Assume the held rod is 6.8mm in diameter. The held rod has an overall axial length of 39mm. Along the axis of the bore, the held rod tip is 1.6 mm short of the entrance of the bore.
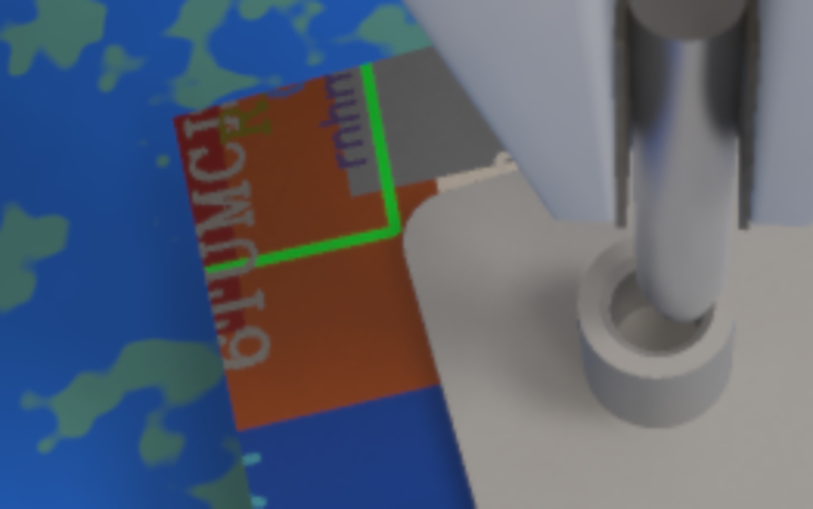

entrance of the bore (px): (657,303)
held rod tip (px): (681,294)
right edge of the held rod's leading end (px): (711,294)
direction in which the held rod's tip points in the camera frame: [0.01, 0.57, 0.82]
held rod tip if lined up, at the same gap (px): (657,294)
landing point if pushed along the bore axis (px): (681,303)
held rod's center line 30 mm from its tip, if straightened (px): (685,79)

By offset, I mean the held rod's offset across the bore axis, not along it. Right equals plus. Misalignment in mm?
1.8 mm

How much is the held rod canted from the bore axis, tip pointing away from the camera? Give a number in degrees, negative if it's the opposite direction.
0

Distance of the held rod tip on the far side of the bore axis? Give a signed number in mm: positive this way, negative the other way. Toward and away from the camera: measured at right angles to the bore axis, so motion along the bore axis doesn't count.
0.0

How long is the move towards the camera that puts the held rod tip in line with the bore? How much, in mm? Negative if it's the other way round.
0.0
